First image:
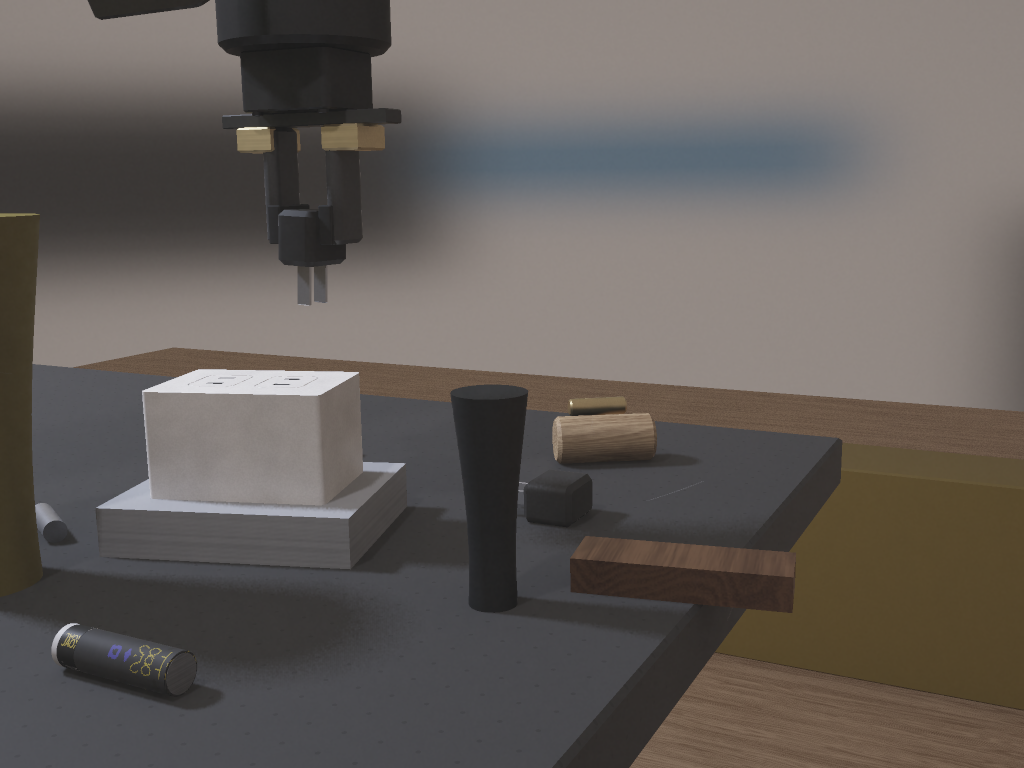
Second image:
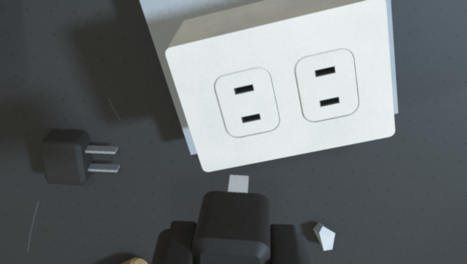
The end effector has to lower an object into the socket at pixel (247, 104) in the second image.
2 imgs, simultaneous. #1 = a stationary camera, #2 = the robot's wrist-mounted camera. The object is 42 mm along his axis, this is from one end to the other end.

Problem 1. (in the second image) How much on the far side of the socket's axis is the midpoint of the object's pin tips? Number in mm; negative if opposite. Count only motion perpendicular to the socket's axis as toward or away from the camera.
19
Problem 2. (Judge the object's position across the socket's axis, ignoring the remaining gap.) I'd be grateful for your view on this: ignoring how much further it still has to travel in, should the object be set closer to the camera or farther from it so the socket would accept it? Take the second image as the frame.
closer
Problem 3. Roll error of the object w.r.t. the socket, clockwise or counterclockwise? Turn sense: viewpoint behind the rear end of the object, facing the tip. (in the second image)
Clockwise
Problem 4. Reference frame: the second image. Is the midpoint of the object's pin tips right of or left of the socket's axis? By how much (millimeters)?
3 mm left
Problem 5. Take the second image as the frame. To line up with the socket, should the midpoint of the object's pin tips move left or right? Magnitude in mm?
3 mm right
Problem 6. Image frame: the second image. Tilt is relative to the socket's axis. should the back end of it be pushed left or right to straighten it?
right
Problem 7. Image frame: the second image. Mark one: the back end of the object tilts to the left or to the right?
left
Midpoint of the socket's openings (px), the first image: [287, 381]
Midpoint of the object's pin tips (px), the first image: [312, 303]
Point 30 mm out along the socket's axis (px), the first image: [283, 315]
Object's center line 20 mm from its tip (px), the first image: [312, 259]
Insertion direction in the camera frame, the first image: [0.01, 0.98, 0.19]
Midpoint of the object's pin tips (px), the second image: [238, 191]
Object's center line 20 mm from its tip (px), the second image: [235, 231]
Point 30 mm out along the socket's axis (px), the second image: [248, 140]
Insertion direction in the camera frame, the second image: [0.03, -0.46, 0.89]
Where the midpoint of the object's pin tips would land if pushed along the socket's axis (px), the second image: [239, 145]
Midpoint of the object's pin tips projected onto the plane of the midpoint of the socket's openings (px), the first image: [316, 375]
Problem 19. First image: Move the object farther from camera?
No
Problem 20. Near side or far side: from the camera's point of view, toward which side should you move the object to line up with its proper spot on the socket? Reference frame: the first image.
Near side
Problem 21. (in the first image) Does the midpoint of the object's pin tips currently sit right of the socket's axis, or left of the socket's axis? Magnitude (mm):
13 mm right
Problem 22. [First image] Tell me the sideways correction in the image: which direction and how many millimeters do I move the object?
Left, 13 mm
